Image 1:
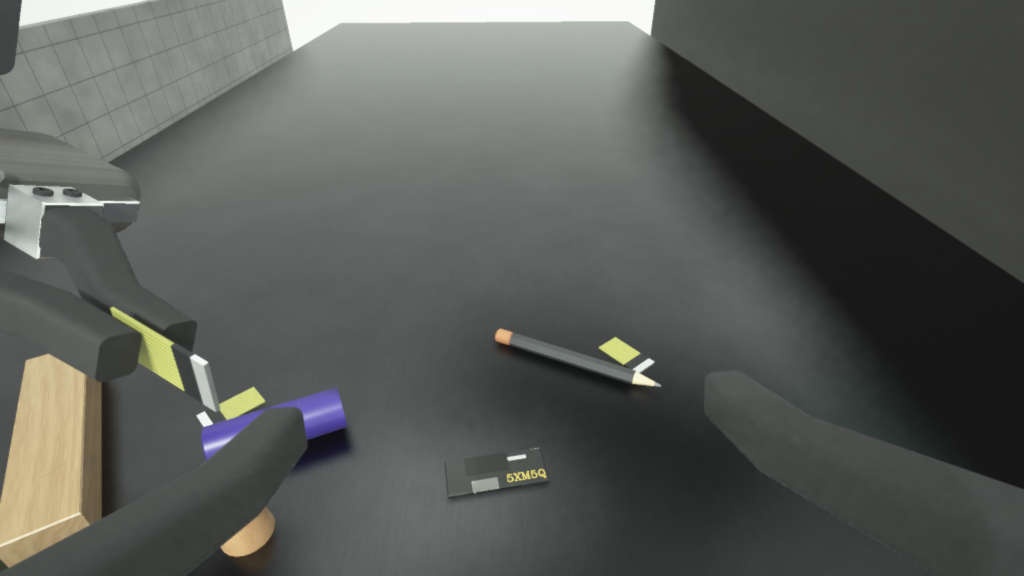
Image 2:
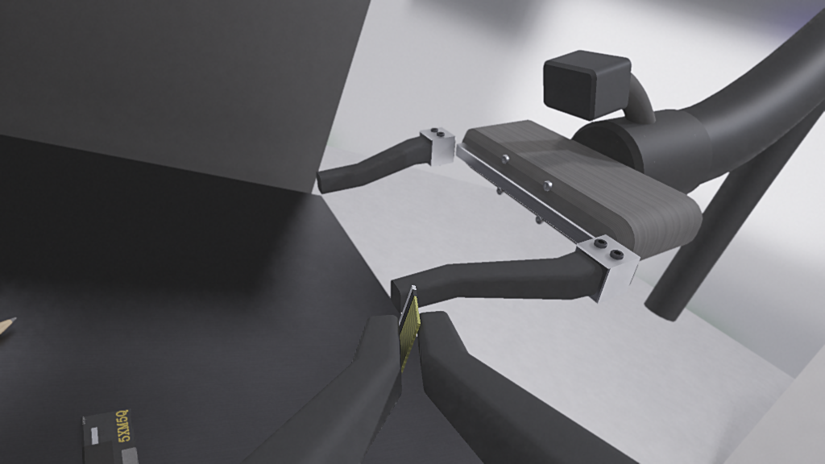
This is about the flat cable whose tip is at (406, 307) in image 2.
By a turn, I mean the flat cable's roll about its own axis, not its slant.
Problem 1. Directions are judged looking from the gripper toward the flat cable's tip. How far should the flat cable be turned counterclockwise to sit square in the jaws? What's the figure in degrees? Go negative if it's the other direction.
23
